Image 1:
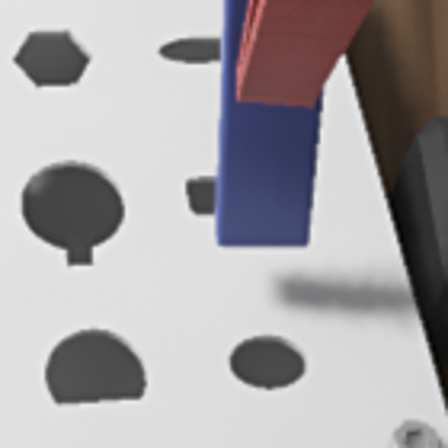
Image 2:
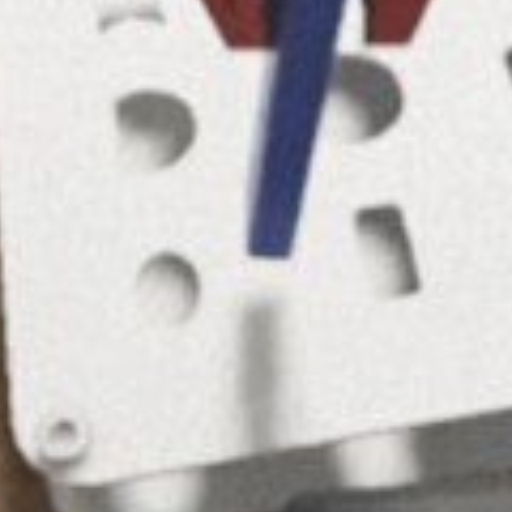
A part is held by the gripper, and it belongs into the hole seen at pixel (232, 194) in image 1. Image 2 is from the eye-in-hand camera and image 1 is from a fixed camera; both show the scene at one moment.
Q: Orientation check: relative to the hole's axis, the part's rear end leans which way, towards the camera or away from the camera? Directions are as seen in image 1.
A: Away
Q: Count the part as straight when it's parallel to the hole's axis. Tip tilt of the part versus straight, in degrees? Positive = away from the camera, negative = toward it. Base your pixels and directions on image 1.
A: -7°
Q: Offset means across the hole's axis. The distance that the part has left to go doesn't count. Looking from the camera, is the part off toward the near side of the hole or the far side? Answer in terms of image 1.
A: Near side
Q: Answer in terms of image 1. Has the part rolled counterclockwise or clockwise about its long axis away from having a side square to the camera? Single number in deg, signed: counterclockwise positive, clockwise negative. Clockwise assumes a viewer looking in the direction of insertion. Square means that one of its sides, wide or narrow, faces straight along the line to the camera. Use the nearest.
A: 5
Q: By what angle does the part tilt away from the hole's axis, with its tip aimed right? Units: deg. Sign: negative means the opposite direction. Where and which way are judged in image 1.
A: 8
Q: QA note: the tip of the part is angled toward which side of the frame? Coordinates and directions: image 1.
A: Right
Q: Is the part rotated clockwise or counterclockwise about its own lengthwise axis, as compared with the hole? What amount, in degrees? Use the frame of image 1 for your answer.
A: 9° clockwise
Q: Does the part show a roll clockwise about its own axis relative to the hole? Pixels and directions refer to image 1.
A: Yes
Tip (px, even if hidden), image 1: (261,235)
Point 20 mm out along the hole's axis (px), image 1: (253,111)
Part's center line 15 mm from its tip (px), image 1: (266,156)
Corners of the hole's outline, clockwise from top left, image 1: (183,177), (273,172), (282,211), (190,217)
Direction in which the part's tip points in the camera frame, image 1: [0.05, 0.75, 0.66]
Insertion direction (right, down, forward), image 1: [-0.05, 0.63, 0.77]
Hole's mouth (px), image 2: (386,250)
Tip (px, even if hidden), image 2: (268,220)
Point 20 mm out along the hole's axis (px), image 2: (391,159)
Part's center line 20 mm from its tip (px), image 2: (289,102)
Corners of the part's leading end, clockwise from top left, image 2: (251,182), (284,184), (286,260), (250,258)
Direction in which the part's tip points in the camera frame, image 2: [-0.14, 0.63, 0.77]
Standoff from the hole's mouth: 11.2 mm
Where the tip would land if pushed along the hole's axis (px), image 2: (272,268)
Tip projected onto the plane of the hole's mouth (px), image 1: (248,279)
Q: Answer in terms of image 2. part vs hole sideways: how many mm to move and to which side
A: 13.6 mm, right
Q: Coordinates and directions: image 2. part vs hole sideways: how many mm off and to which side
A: 13.6 mm, left
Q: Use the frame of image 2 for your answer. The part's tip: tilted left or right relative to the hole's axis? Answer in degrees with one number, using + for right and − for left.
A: -9
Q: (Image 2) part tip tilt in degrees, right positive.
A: -9
